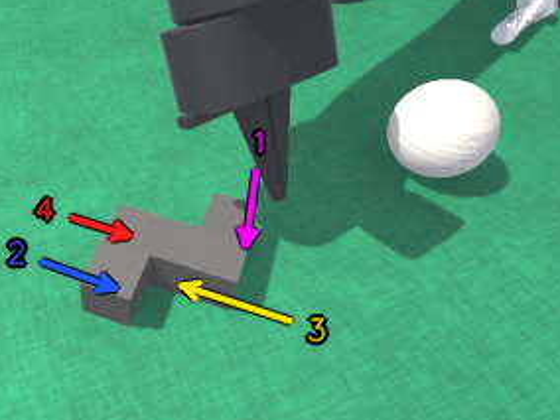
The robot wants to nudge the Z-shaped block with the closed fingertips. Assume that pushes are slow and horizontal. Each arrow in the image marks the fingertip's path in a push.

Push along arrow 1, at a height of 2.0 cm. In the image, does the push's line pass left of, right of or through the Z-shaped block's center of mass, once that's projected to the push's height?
Right of it

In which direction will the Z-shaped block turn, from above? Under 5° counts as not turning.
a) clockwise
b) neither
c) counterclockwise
a
